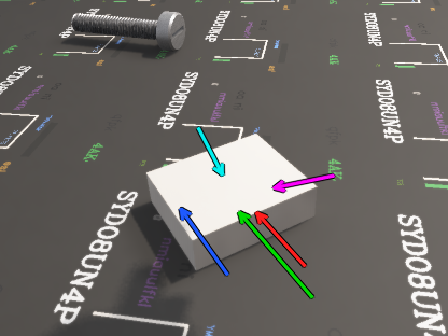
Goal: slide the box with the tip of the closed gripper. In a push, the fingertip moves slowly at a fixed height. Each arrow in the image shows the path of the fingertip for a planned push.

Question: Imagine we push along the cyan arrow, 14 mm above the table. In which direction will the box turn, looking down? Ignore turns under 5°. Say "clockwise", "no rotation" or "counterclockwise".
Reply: no rotation
